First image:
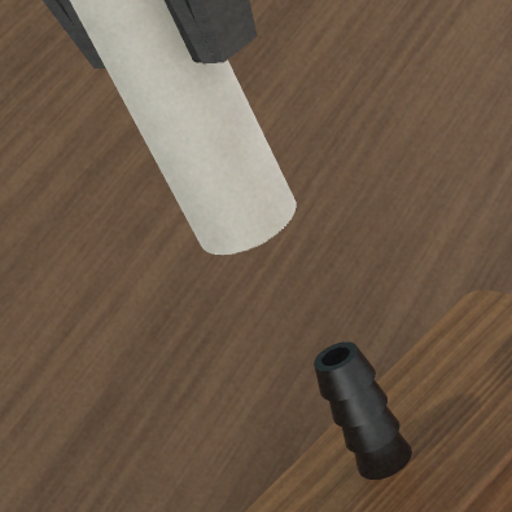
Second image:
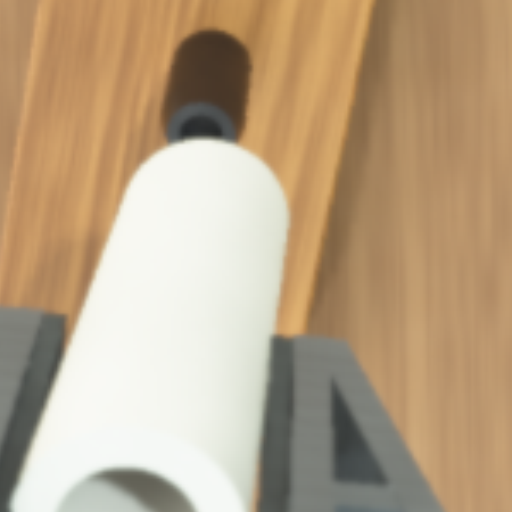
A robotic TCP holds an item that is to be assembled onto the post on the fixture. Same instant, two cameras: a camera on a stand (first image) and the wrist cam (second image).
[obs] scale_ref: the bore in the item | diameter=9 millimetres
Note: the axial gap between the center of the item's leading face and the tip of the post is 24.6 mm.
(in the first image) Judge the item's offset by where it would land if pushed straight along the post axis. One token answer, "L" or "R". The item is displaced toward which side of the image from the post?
L

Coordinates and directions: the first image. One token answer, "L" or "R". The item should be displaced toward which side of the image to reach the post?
R

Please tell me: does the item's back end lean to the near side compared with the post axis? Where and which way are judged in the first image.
yes

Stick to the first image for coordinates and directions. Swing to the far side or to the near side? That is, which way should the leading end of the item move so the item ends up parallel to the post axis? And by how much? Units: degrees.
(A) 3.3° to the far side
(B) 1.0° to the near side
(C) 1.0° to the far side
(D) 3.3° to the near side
D

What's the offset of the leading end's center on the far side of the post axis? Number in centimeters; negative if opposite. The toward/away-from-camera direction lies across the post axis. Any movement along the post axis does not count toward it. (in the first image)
-0.01
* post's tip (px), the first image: [335, 356]
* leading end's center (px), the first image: [248, 224]
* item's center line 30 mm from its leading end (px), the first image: [151, 32]
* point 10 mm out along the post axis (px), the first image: [309, 300]
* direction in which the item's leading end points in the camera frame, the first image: [0.35, 0.78, 0.52]
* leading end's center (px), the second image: [205, 217]
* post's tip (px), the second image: [200, 135]
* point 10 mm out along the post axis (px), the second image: [194, 175]
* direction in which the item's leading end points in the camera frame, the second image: [0.02, -0.24, 0.97]
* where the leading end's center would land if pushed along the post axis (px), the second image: [220, 114]
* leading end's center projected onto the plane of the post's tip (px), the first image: [317, 365]
